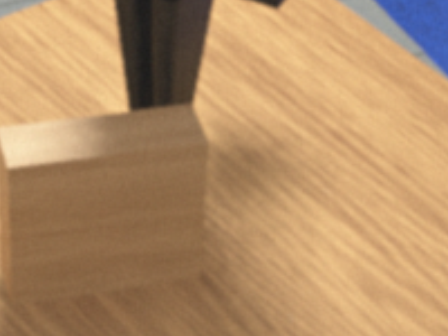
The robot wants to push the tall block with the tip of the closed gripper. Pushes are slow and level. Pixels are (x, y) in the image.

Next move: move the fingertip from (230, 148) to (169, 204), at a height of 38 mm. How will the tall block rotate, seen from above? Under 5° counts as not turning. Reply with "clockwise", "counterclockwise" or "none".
clockwise
